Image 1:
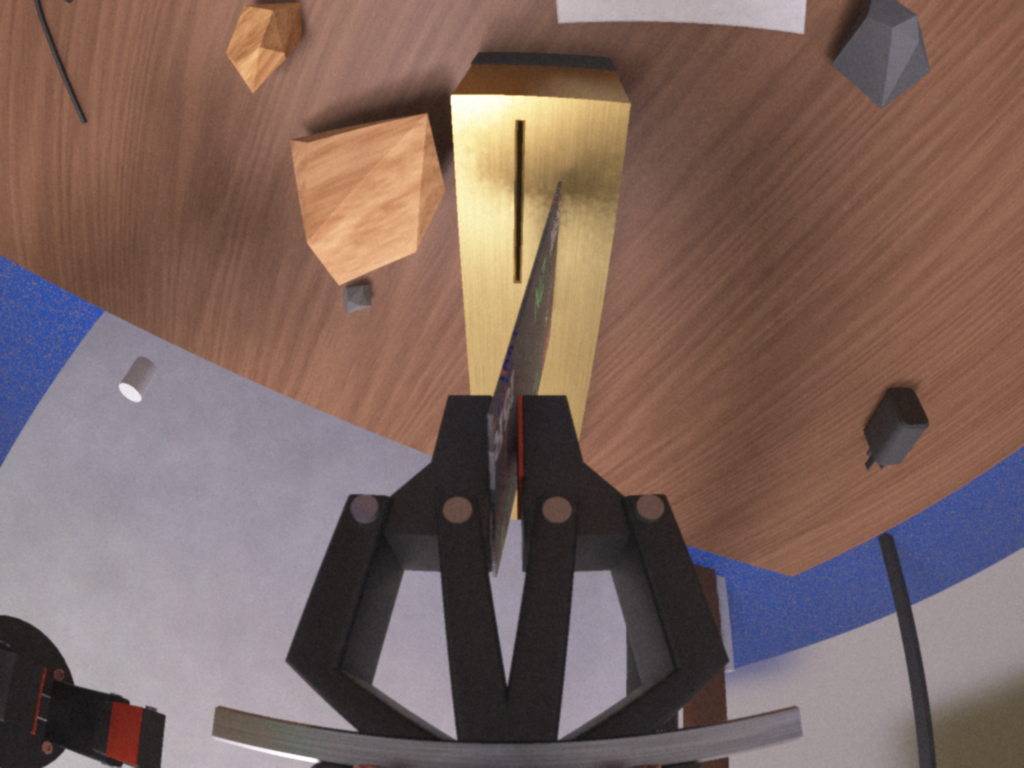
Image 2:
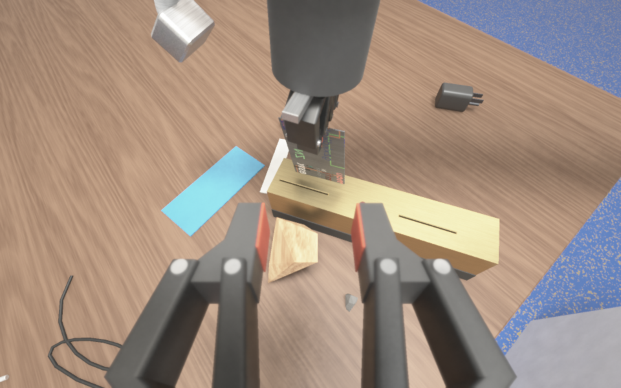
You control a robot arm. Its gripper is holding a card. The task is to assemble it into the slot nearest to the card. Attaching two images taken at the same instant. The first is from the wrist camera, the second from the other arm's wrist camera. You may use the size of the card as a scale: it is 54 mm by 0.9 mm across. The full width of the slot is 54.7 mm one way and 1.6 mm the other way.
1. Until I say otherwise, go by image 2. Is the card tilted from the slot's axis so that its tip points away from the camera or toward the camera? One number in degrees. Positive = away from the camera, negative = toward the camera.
+5
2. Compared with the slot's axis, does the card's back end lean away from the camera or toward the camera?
Toward
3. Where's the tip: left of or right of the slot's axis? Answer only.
Right
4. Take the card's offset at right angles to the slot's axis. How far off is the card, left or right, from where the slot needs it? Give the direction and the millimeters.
17 mm right
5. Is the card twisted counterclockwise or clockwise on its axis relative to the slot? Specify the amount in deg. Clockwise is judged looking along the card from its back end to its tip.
0°
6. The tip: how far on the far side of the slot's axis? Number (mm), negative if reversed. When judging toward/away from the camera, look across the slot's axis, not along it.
+6
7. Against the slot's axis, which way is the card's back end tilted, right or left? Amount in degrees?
Left, 6°
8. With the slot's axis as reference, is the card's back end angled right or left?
Left
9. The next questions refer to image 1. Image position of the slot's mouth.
(518, 208)
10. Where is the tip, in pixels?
(554, 264)
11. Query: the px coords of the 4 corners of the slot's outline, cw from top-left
(517, 124), (522, 124), (519, 280), (515, 279)
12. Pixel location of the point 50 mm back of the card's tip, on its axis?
(527, 378)
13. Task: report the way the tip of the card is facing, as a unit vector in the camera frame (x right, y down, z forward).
[0.19, -0.68, 0.71]
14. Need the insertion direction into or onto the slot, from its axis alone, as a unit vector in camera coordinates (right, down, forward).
[0.08, -0.73, 0.67]
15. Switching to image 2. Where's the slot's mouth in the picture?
(303, 186)
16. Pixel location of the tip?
(319, 177)
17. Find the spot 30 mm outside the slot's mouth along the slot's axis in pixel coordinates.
(302, 170)
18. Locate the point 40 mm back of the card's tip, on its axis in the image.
(316, 156)
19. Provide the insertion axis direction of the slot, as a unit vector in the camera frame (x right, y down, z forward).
[0.01, 0.50, 0.86]
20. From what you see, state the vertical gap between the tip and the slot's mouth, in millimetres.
8 mm
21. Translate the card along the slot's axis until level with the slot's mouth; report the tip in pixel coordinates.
(319, 182)
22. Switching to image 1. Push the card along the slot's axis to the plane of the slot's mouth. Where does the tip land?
(554, 249)
